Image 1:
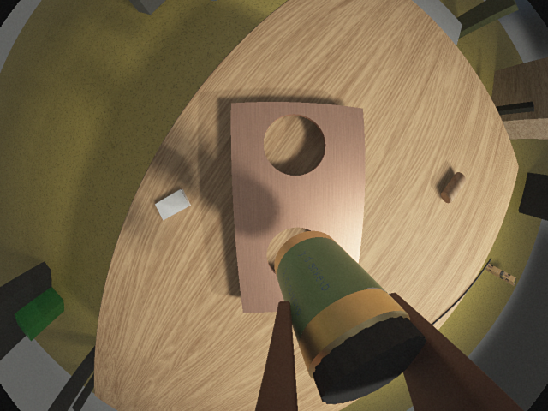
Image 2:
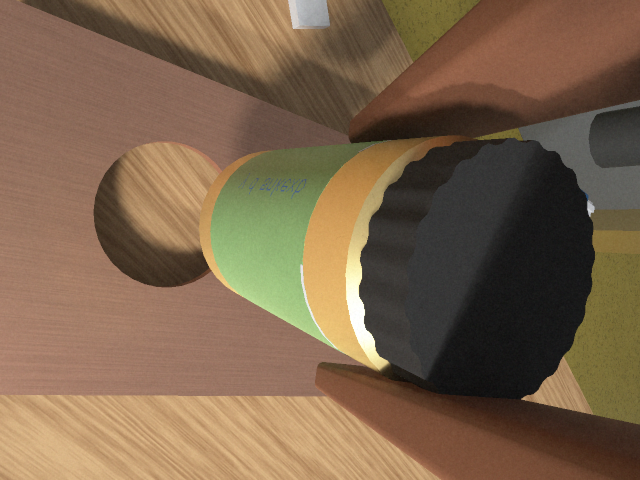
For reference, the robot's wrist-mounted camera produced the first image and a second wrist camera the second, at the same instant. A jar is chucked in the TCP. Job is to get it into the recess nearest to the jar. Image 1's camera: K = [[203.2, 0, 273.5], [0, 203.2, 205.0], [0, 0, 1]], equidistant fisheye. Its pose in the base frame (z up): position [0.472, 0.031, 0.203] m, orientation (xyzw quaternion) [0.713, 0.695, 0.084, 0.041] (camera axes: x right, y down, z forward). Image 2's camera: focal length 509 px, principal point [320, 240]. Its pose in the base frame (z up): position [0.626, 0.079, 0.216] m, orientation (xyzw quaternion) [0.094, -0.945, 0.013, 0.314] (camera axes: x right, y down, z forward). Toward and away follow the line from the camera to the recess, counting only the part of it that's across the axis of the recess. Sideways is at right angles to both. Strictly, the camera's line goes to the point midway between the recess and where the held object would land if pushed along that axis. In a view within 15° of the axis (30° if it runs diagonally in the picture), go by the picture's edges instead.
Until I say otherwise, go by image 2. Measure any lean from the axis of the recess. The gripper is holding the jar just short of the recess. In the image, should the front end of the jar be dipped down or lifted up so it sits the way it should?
down
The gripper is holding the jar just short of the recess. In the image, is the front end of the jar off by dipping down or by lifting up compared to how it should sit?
up
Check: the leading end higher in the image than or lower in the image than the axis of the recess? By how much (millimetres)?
Lower, 3.8 mm
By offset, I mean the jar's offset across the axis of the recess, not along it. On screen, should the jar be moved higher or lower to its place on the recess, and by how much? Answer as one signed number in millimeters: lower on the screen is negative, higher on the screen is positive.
+3.8 mm
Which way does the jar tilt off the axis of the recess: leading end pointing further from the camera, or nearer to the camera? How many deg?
Further, 6°
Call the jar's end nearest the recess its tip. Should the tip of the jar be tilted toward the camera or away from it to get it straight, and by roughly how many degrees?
Toward the camera, 6°
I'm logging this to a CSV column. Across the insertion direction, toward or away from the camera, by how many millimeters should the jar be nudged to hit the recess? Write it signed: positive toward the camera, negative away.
16.2
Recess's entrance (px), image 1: [295, 255]
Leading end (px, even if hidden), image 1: [307, 260]
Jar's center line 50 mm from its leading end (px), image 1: [334, 304]
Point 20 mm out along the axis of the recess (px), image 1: [299, 264]
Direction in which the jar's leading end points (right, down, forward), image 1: [-0.16, -0.26, 0.95]
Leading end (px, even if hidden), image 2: [269, 226]
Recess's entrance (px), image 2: [171, 214]
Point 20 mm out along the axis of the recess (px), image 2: [191, 214]
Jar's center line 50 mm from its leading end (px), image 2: [353, 244]
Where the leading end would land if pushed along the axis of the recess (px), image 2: [209, 224]
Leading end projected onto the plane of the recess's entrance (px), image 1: [296, 239]
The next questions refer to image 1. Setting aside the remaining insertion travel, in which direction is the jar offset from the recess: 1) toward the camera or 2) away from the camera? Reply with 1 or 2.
1
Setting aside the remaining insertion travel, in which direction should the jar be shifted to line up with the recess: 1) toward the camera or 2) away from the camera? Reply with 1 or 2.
2
